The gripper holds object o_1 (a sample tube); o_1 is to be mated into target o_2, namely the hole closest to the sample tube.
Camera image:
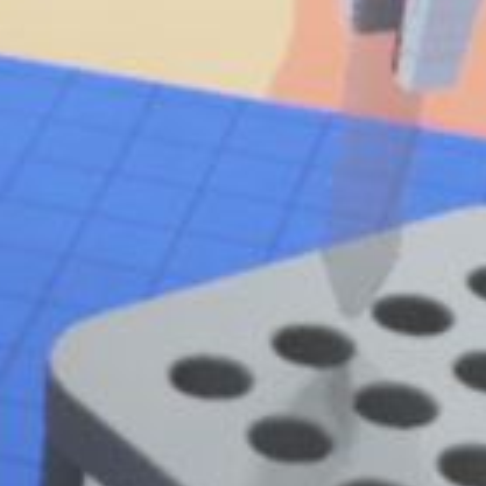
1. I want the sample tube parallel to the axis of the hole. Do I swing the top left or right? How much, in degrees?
0°

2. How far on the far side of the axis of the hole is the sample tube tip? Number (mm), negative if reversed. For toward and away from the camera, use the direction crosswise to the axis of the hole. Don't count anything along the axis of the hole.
2.9

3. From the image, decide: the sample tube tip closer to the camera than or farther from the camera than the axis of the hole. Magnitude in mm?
2.9 mm farther
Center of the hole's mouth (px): [313, 345]
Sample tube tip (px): [350, 314]
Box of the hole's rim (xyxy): [273, 325, 353, 366]
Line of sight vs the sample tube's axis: 61°
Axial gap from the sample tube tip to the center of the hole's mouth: 2.7 mm
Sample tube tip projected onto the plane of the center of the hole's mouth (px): [346, 335]
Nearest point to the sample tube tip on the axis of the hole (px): [316, 323]
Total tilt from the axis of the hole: 0°
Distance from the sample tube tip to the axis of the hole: 4.5 mm
